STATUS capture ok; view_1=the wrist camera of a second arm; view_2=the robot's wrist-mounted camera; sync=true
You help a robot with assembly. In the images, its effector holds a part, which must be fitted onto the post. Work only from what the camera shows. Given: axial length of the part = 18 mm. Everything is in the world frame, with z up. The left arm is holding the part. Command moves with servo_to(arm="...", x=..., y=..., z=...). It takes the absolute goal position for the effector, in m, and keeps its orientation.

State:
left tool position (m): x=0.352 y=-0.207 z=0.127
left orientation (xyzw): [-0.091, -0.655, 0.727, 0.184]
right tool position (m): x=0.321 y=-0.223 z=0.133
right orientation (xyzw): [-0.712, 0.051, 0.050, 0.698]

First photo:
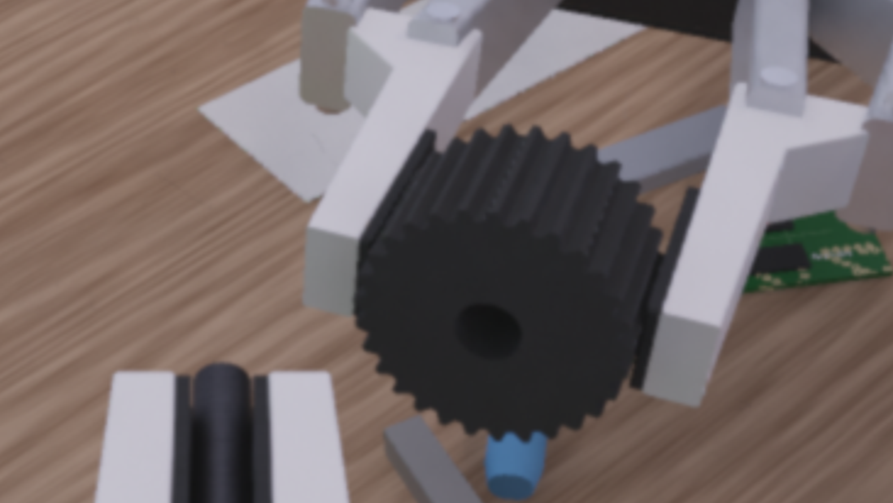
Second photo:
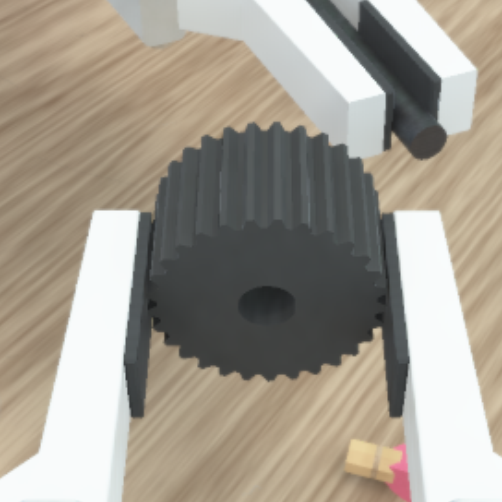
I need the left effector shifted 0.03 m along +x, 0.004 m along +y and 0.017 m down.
servo_to(arm="left", x=0.382, y=-0.203, z=0.110)
